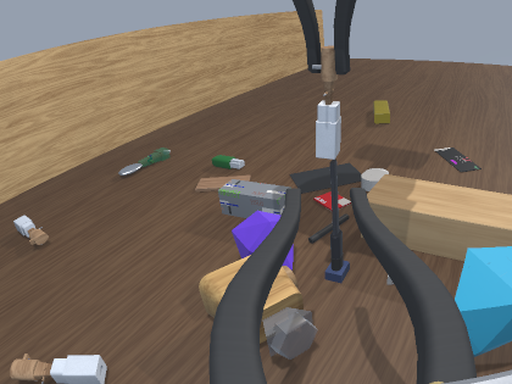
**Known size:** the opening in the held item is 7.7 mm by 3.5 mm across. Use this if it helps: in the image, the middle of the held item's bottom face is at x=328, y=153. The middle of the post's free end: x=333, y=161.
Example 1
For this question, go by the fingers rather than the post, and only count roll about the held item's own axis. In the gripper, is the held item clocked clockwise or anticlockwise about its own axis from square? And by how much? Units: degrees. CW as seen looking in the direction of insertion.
Anticlockwise, 20°
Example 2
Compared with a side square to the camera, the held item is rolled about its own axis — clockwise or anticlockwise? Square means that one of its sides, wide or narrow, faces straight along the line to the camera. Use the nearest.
Clockwise
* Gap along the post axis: 4.1 mm
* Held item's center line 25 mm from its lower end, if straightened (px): x=326, y=116
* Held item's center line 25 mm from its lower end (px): x=328, y=116
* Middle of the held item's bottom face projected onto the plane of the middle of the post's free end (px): x=328, y=159
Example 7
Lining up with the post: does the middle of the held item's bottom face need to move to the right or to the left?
Right
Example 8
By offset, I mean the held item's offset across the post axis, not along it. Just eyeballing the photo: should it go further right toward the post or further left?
It should go further right.
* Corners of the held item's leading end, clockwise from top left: x=321, y=148, x=340, y=150, x=334, y=159, x=315, y=157
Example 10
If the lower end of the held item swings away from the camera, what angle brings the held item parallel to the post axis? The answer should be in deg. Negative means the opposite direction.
0
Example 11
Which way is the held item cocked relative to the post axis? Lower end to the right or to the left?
Left
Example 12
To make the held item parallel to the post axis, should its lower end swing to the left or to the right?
Right
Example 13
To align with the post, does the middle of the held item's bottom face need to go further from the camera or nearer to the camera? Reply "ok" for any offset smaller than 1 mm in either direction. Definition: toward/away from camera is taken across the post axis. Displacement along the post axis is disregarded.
Nearer
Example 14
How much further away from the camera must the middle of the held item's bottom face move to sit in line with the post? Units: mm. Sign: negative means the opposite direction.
-2.6
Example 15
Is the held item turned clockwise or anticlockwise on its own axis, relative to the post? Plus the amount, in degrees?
Anticlockwise, 8°
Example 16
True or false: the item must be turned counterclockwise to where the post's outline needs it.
False
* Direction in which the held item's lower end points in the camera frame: [0.00, 0.94, 0.35]
